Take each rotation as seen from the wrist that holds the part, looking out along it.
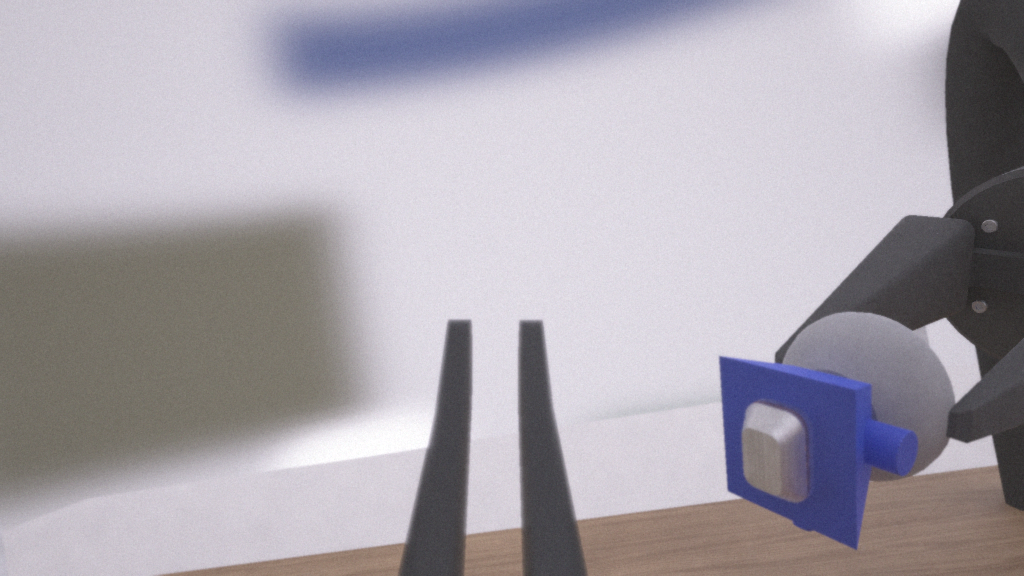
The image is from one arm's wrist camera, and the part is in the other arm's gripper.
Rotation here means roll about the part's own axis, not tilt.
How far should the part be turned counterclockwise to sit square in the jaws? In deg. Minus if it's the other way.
4
